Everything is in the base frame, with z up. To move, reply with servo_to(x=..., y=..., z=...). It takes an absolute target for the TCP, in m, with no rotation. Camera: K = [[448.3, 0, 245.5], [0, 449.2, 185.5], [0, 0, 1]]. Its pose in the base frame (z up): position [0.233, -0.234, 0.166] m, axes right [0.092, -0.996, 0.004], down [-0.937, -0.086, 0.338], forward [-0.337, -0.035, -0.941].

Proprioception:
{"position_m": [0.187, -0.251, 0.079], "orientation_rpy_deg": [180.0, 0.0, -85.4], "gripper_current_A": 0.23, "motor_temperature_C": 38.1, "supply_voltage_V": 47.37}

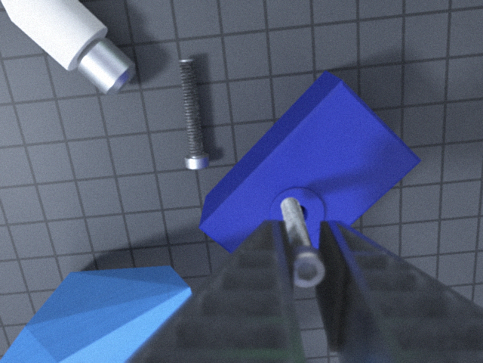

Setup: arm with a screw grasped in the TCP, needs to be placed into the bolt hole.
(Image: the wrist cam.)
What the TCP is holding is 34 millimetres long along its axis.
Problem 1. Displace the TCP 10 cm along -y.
servo_to(x=0.187, y=-0.351, z=0.079)

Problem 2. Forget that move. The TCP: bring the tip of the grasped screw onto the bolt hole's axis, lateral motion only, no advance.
servo_to(x=0.182, y=-0.254, z=0.079)

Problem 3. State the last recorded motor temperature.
38.1 C
